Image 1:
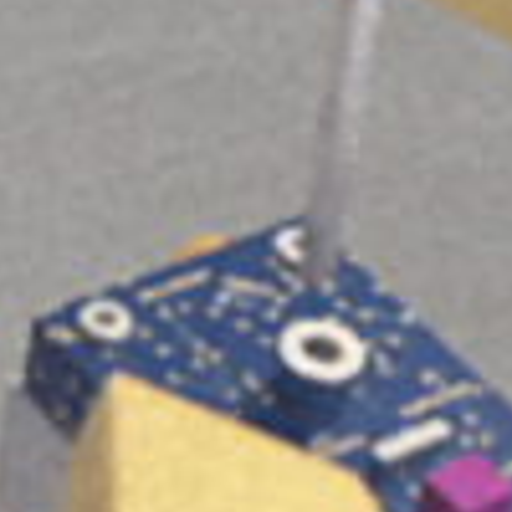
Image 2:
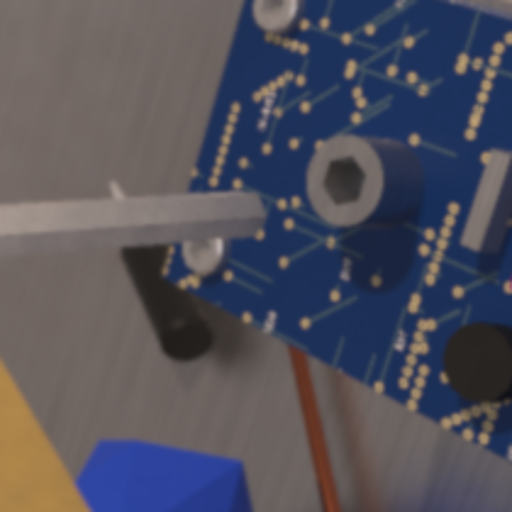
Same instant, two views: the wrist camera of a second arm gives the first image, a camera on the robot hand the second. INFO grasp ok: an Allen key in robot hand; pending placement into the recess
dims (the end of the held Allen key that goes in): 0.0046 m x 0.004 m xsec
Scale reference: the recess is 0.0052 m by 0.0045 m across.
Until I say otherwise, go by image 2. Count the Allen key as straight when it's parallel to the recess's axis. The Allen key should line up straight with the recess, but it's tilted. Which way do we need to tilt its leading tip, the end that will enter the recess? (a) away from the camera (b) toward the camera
a
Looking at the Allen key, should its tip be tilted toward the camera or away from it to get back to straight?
away
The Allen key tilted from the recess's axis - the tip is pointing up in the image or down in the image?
up
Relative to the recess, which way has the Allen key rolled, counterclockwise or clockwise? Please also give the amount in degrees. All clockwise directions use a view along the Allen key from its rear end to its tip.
clockwise, 16 degrees
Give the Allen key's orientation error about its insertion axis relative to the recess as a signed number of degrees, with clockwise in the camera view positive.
16°
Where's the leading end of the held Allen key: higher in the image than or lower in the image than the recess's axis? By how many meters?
lower, 0.0038 m
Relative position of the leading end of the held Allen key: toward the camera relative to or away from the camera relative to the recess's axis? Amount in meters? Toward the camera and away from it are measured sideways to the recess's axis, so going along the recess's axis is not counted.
away, 0.0010 m
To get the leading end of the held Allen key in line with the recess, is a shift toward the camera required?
yes
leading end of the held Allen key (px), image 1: (316, 274)
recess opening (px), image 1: (322, 349)
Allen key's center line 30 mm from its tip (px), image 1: (350, 46)
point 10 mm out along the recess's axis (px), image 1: (340, 277)
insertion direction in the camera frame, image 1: [-0.15, 0.73, 0.67]
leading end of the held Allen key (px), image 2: (249, 213)
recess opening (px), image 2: (344, 180)
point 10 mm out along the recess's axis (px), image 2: (275, 174)
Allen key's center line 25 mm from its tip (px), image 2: (46, 227)
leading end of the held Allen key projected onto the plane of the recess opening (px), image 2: (332, 219)
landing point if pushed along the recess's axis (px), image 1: (294, 361)
